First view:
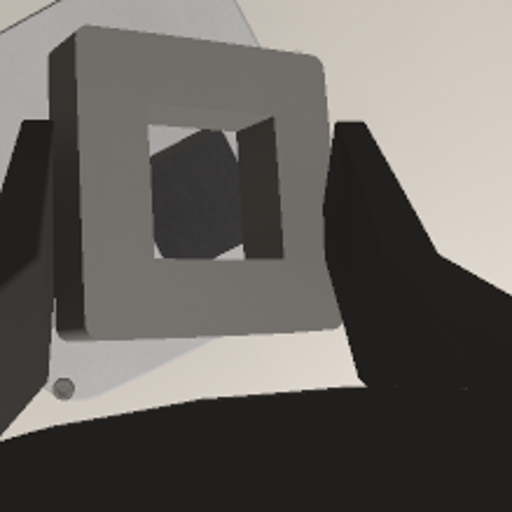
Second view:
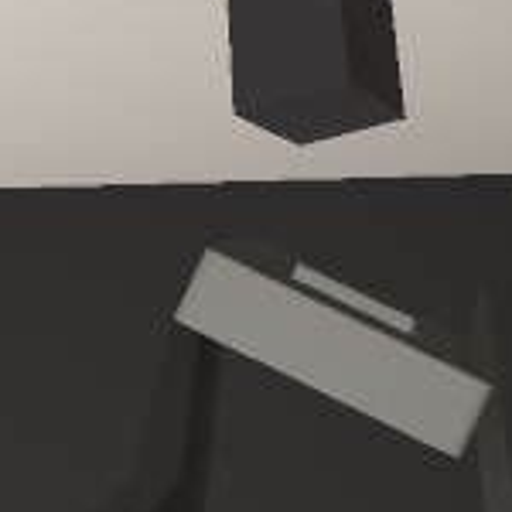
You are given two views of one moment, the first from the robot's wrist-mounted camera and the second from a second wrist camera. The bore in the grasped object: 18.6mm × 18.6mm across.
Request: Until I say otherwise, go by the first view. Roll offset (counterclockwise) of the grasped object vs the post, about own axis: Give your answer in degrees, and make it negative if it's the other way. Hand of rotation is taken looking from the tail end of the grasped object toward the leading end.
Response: -28
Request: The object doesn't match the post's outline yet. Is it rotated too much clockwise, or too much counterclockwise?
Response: It's rotated too much clockwise.
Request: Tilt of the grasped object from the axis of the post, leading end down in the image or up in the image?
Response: down
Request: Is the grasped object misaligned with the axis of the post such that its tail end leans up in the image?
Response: yes
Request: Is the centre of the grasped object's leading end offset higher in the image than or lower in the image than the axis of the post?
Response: higher
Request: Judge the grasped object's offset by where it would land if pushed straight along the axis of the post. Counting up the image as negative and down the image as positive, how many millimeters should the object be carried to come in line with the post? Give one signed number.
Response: +3.7 mm
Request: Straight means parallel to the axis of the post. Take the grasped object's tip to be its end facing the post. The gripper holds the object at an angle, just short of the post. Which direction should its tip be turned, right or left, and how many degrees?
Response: Right, 30 degrees
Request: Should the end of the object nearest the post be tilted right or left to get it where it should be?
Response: right
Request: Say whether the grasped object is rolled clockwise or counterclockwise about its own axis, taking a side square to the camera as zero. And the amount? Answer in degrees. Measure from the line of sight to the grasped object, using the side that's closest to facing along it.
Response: 19 deg clockwise
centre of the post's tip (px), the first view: [197, 204]
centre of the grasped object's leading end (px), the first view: [181, 196]
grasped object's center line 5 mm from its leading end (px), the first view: [200, 189]
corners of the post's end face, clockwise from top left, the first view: [122, 180], [221, 128], [272, 228], [173, 279]
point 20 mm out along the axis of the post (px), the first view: [197, 220]
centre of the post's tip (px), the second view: [322, 116]
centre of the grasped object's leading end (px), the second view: [354, 298]
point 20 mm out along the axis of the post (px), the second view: [334, 257]
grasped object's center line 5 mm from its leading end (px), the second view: [338, 332]
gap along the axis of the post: 25.0 mm
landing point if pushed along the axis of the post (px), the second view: [337, 124]
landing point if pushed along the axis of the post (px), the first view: [183, 180]
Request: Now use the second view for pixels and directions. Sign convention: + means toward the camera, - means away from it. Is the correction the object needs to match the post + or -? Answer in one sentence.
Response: The correction is +.
